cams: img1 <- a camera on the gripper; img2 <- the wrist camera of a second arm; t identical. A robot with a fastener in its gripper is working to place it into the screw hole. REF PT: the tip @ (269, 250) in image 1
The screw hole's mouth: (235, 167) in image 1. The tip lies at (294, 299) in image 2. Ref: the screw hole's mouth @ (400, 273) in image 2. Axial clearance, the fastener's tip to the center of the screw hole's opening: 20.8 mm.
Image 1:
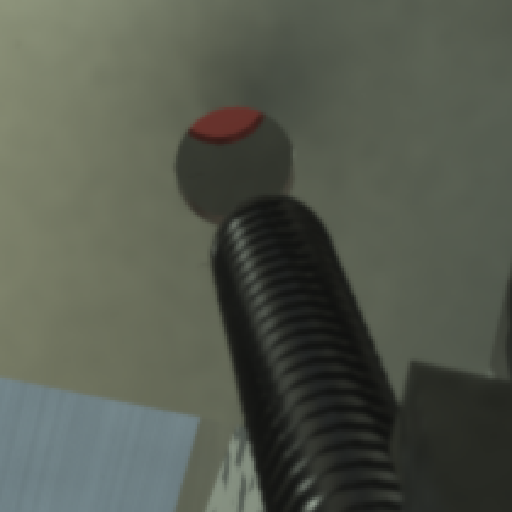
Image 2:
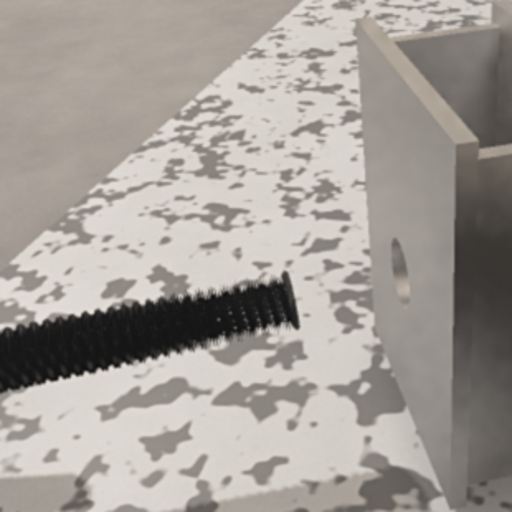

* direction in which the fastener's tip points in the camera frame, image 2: [0.97, -0.22, 0.11]
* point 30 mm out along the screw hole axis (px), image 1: (260, 286)
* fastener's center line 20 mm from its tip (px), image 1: (301, 352)
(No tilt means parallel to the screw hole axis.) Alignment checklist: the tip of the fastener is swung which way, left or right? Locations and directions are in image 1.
left
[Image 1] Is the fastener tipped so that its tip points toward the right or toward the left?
Its tip points toward the left.
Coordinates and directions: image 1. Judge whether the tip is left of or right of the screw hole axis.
right
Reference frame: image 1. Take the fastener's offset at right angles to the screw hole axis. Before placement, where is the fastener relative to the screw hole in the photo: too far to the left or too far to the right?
It's too far to the right.
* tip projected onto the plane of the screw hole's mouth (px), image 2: (400, 281)
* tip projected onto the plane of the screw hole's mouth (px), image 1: (251, 172)
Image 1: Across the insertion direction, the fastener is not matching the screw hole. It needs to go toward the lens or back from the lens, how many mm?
Toward the lens, 1.0 mm.
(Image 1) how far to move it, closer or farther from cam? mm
closer, 1.0 mm
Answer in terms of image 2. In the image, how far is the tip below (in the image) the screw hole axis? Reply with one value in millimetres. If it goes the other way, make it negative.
1.5
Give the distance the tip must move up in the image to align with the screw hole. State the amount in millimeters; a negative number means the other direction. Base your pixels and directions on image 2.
1.5
